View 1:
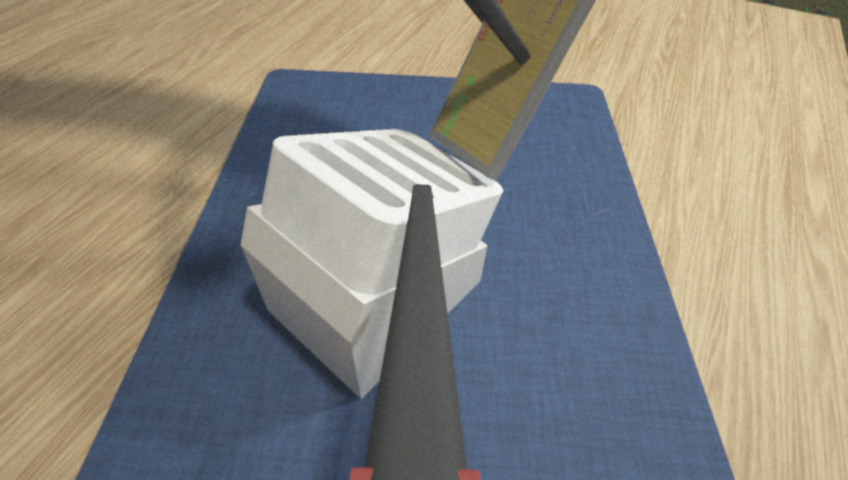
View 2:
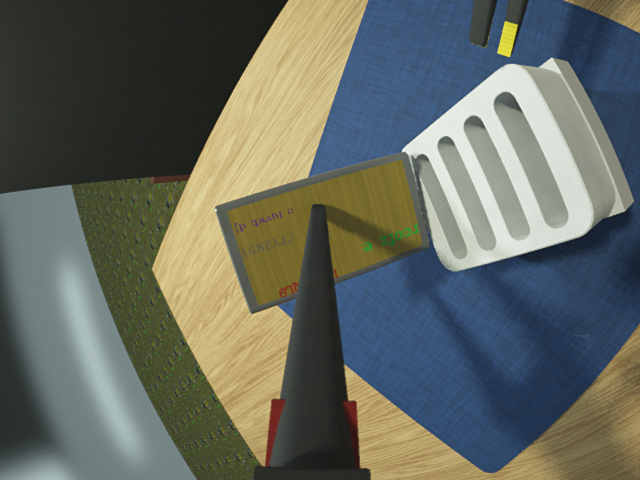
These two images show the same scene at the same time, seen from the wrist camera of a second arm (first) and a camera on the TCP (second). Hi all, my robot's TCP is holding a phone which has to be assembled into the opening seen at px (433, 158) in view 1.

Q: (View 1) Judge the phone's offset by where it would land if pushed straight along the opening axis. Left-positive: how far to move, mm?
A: 12 mm

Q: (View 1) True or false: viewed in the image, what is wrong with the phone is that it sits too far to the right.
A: True

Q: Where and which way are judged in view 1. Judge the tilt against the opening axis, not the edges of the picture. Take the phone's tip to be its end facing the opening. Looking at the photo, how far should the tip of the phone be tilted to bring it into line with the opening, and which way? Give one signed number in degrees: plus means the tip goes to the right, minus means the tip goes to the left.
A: 6°

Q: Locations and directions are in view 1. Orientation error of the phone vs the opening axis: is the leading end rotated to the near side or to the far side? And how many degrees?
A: 9° to the near side

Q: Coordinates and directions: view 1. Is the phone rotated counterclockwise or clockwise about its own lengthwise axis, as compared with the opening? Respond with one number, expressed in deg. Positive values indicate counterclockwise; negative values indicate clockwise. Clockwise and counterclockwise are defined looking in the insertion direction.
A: -17

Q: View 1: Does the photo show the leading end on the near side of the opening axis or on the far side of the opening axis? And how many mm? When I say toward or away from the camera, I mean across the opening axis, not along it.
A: 6 mm to the far side

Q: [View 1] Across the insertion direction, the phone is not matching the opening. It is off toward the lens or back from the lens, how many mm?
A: Back from the lens, 6 mm.

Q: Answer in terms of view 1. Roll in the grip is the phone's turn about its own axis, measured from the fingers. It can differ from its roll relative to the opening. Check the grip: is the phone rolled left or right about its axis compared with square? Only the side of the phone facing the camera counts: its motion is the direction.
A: right
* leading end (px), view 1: [460, 157]
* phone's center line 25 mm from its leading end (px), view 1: [483, 112]
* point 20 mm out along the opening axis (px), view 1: [447, 121]
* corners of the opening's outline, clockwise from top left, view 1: [385, 134], [399, 133], [484, 184], [472, 187]
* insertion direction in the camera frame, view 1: [-0.32, 0.82, 0.47]
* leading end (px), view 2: [417, 200]
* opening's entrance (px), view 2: [440, 206]
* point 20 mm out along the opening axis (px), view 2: [412, 216]
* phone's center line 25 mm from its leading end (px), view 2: [376, 213]
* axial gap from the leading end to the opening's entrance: 4 mm
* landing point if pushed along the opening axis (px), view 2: [422, 198]
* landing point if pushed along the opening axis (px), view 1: [457, 164]
